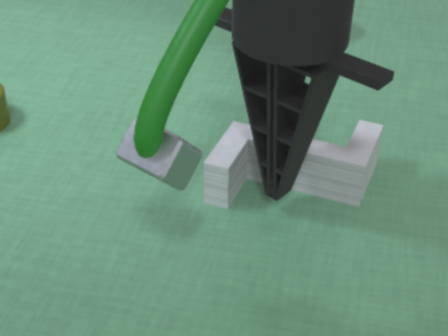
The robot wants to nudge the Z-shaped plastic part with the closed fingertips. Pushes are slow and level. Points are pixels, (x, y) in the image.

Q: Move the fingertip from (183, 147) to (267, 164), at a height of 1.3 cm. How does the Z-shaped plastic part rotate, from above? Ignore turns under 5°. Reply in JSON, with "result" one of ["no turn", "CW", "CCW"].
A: {"result": "no turn"}
